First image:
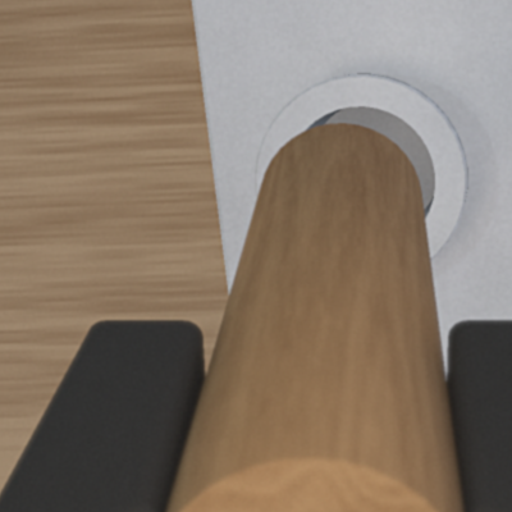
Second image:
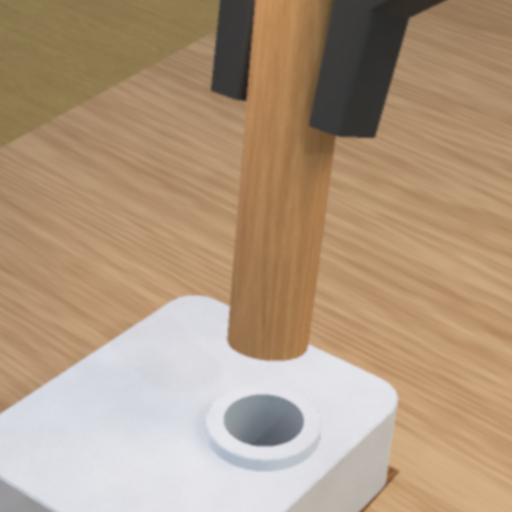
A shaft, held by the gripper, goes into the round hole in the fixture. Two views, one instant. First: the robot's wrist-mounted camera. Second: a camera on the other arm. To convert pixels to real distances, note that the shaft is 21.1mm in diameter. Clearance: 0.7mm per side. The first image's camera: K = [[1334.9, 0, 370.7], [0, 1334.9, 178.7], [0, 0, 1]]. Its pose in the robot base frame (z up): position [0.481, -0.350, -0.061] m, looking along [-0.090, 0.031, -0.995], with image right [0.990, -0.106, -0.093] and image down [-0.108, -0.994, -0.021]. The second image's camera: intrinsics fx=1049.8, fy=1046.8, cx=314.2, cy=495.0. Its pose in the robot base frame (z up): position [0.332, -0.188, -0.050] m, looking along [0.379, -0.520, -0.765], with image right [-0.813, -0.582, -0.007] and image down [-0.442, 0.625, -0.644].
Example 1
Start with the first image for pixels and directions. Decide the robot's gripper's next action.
Tilt the shaft's rear end 5° to the left and 11° toward the top of the picture, pivoting on its tip. Then guide it straight in.
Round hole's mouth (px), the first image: [360, 181]
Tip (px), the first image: [340, 202]
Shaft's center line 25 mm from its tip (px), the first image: [335, 267]
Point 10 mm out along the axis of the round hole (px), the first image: [353, 188]
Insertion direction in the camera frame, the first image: [0.08, -0.09, 0.99]
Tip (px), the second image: [267, 342]
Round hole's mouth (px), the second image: [263, 419]
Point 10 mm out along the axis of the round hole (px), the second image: [264, 391]
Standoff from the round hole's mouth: 26 mm
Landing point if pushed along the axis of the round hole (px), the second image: [265, 419]
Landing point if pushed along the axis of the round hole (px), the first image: [359, 183]
